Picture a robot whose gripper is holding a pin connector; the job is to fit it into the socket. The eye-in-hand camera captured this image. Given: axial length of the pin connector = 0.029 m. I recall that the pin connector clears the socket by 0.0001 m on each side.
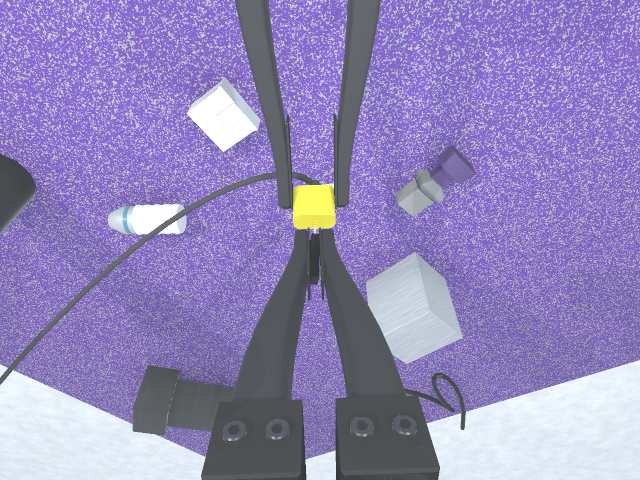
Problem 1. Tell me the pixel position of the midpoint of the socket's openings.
(316, 221)
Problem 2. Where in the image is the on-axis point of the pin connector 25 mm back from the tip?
(314, 272)
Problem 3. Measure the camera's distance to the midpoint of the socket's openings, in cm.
19.2 cm
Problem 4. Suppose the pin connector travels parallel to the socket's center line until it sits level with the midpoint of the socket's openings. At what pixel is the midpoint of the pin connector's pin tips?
(314, 223)
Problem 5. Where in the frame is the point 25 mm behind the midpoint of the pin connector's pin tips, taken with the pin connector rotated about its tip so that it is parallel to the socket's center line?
(316, 277)
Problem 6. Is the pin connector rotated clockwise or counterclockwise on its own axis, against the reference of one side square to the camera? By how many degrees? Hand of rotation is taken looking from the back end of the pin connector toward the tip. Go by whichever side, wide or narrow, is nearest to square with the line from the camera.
Hard to tell from this view: somewhere between 66° clockwise and 1° clockwise. A closer look or another angle would help.
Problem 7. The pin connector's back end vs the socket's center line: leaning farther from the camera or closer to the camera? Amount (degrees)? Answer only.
closer, 11°
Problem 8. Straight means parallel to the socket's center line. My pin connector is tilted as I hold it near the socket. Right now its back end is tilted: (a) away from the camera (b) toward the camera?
b
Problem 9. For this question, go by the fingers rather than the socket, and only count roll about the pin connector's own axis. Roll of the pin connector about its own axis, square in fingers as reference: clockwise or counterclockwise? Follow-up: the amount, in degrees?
Hard to tell from this view: somewhere between 34° clockwise and 31° counterclockwise. A closer look or another angle would help.
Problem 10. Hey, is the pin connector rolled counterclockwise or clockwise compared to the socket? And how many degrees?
Hard to tell from this view: probably between 35° clockwise and 29° counterclockwise. A closer look or another angle would help.
